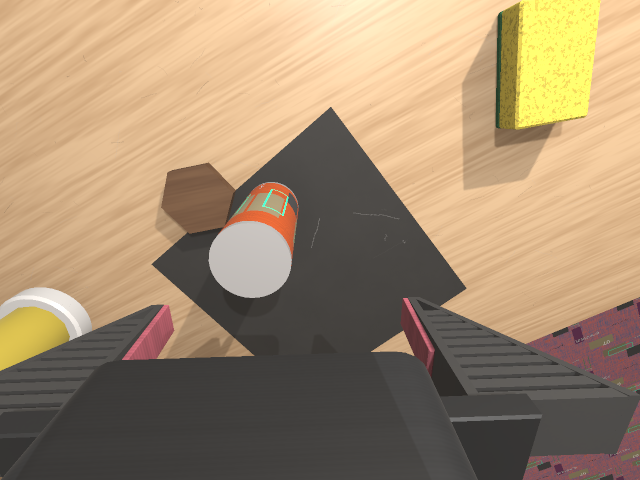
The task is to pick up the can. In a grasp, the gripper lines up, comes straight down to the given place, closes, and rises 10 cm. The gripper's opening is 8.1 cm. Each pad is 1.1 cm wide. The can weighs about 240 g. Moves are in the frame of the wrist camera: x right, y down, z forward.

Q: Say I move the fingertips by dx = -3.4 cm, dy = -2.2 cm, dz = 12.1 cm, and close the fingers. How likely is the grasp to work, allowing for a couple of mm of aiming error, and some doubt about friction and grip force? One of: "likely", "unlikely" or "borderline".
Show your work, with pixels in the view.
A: Open fingertips: [200, 247] and [312, 244]
Their height above the table: 10.6 cm
Way in: clear.
The fingers overlap it by 2.8 cm from their tips.
Width at the pads: 5.2 cm
Once gripped, the pads press on it head-on.
Weight: about 240 g
Center of mass: [264, 228], 0.1 cm horizontally from the middle of where it's gripped
The pads can hold that.
Answer: likely
